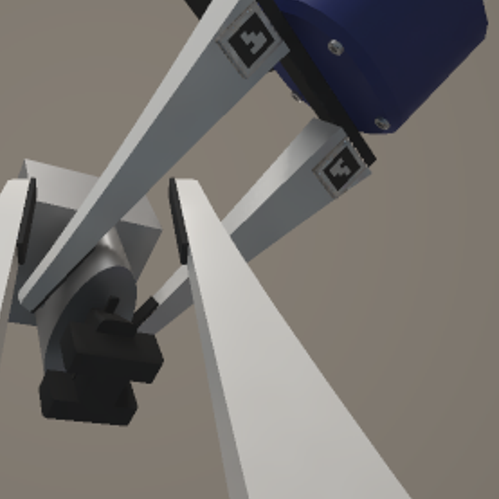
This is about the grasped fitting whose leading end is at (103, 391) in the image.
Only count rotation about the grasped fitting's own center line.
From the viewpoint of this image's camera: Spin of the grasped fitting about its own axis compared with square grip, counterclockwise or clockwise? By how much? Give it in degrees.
28° counterclockwise
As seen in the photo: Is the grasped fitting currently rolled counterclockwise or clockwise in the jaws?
counterclockwise
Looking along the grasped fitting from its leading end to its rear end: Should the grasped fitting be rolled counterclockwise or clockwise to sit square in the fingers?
clockwise
